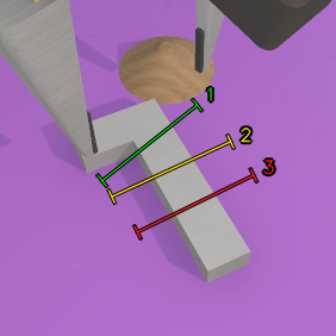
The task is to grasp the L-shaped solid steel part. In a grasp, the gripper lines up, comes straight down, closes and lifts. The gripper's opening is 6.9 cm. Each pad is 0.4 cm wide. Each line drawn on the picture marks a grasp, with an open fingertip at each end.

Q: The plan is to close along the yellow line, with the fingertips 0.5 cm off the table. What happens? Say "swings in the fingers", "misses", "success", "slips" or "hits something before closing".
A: success
